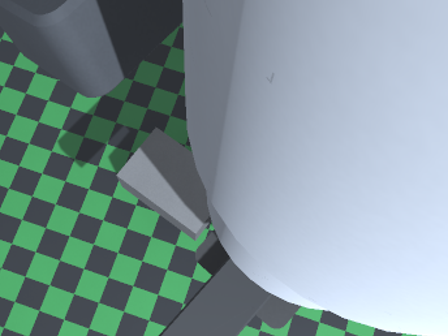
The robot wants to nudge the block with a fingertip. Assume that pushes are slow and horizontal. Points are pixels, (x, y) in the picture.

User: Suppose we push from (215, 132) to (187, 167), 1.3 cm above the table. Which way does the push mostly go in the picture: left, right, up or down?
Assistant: down

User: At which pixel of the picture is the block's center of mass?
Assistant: (176, 185)

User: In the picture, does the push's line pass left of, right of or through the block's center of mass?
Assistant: Through it

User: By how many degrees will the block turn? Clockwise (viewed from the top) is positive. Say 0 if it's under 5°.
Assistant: 0
